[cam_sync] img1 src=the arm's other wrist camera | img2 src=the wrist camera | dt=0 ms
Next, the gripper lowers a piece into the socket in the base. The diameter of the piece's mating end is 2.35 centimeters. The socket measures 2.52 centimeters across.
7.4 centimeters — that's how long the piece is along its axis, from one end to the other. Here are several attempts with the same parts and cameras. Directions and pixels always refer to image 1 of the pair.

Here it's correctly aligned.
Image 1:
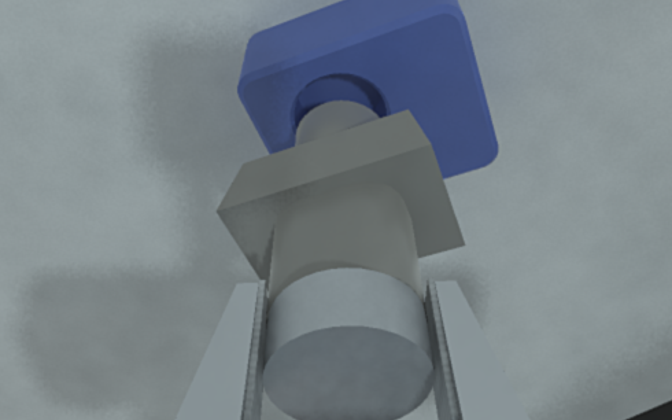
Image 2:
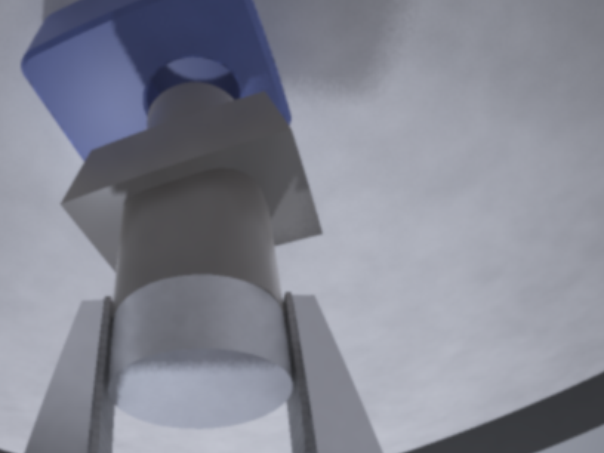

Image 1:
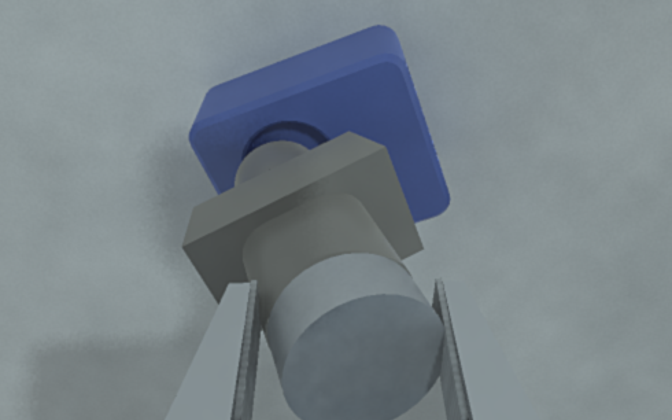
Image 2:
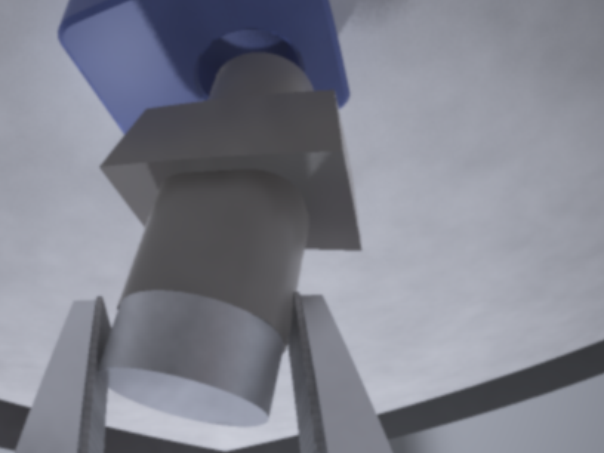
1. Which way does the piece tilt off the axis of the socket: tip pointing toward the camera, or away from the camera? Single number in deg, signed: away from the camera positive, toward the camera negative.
6

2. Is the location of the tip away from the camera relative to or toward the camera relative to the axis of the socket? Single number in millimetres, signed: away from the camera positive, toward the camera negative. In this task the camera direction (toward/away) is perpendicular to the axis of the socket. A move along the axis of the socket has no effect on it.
1

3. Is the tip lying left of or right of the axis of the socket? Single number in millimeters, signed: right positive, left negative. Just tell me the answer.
-3

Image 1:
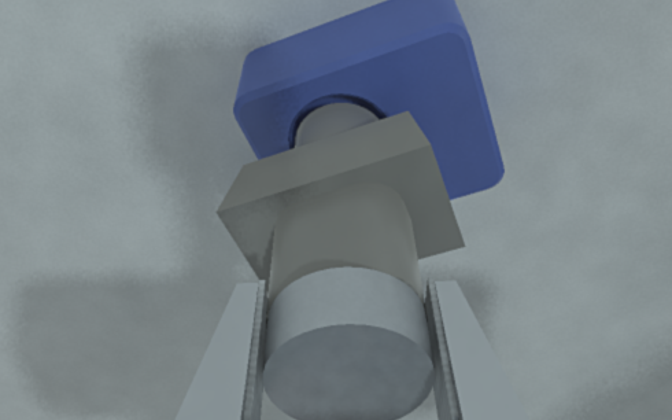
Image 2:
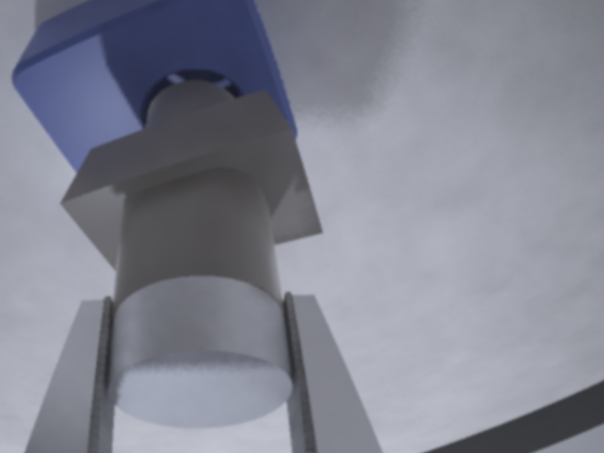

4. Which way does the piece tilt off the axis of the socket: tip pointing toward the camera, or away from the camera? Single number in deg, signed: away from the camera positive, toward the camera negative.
0

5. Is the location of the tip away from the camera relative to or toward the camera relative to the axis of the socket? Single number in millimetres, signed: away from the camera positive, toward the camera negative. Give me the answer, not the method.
0

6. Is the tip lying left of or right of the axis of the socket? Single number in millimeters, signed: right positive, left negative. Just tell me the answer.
0

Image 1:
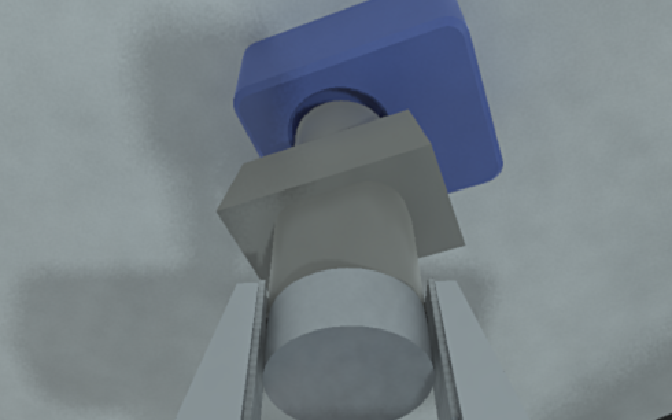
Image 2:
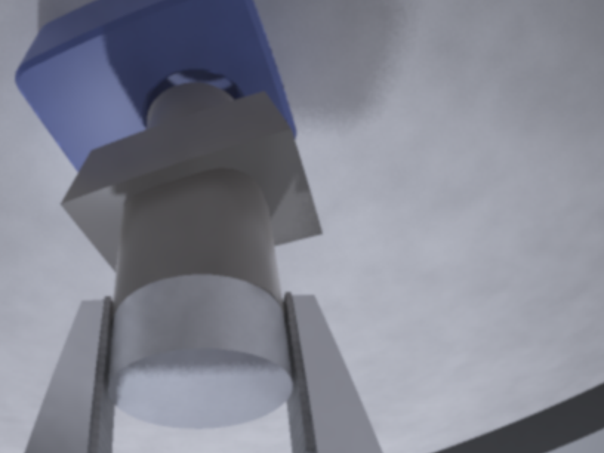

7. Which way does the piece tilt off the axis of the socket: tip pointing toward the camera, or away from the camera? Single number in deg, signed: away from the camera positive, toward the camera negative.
0

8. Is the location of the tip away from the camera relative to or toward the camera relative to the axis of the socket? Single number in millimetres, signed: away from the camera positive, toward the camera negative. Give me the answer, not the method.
0

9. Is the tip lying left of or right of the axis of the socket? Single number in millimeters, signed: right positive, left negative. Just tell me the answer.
0

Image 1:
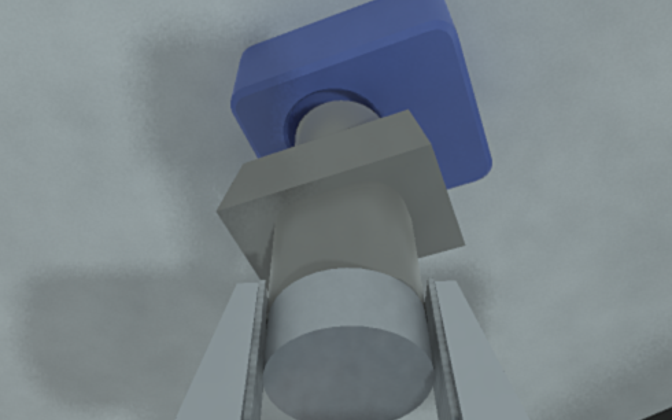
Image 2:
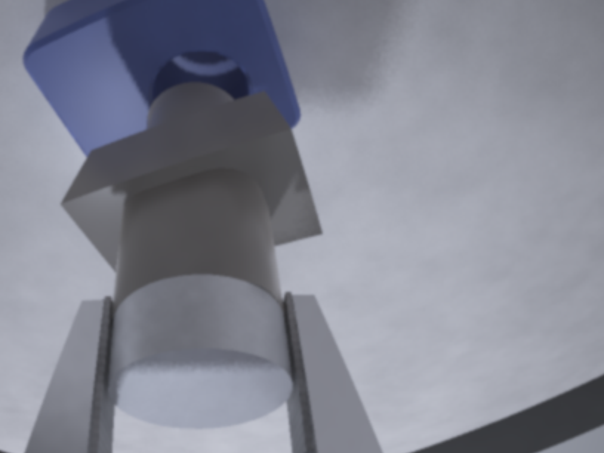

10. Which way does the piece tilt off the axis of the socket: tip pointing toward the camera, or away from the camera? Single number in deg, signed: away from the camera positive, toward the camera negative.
0

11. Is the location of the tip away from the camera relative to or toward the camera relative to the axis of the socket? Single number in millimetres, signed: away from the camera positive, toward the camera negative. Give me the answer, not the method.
-3

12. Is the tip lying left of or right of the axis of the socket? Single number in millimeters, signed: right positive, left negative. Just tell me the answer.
2

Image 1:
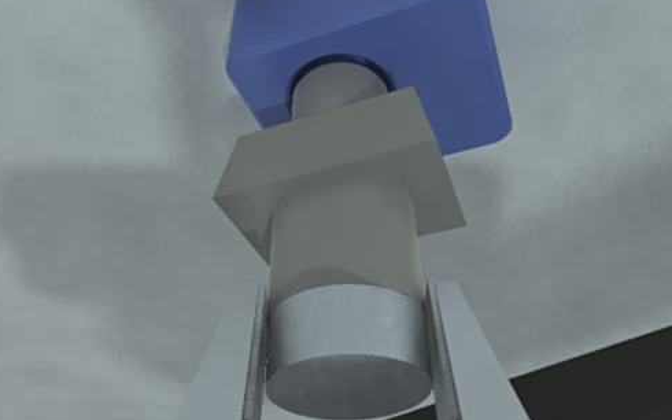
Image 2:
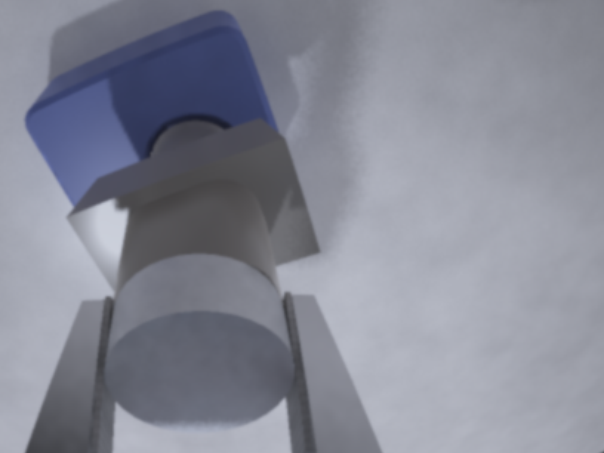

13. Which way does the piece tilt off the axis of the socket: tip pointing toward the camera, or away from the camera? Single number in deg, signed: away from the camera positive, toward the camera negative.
0

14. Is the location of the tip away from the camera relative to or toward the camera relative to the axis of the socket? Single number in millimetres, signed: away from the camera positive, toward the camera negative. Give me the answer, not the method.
0

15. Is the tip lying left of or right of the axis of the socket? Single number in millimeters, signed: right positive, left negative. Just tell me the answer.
0
